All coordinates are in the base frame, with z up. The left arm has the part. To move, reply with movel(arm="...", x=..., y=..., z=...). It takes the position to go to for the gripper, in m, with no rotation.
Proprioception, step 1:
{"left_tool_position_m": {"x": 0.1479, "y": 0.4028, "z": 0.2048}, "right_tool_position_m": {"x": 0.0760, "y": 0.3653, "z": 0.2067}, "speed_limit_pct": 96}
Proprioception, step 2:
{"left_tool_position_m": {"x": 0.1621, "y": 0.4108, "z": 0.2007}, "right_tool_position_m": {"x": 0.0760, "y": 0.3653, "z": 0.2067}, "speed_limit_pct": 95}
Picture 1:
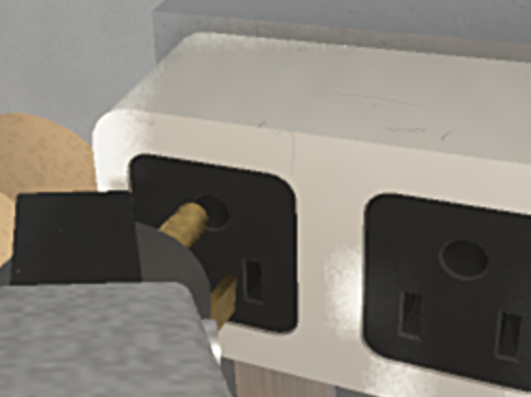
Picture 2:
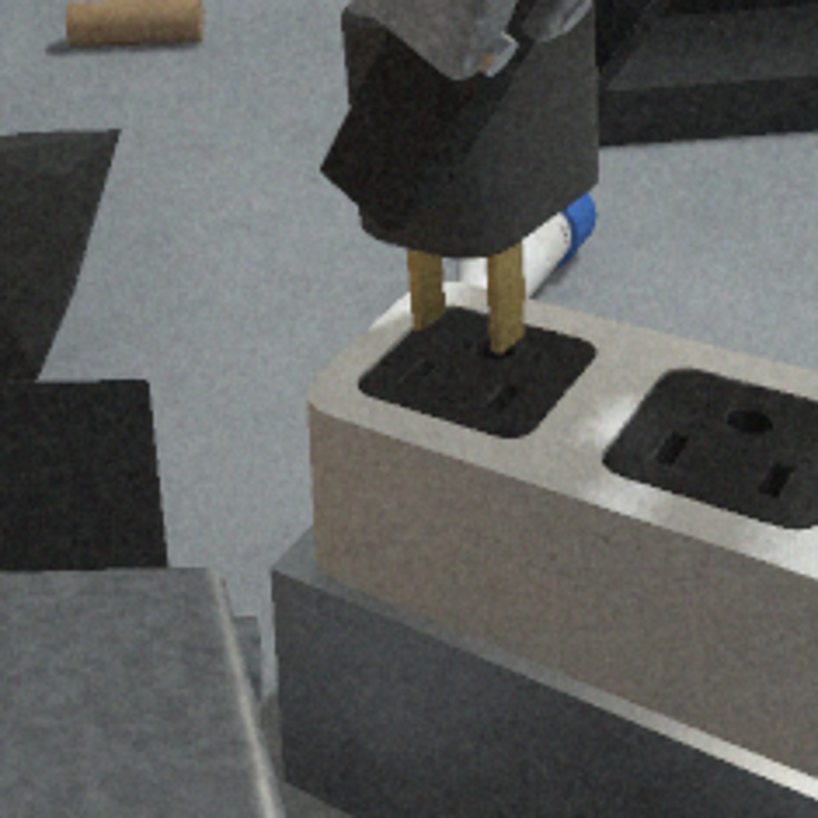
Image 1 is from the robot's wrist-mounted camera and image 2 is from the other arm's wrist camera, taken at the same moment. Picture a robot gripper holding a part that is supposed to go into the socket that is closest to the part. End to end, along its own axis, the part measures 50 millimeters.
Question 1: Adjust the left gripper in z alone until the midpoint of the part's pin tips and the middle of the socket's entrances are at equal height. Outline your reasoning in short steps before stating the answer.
Now at {"x": 0.1621, "y": 0.4108, "z": 0.2007}
Move by {"x": 0.0000, "y": 0.0000, "z": -0.0062}
x: 0.1621 + 0.0000 = 0.1621
y: 0.4108 + 0.0000 = 0.4108
z: 0.2007 - 0.0062 = 0.1945
=> movel(arm="left", x=0.1621, y=0.4108, z=0.1945)
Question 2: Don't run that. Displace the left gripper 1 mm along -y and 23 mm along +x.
movel(arm="left", x=0.1851, y=0.4098, z=0.2007)
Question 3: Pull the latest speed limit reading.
95%
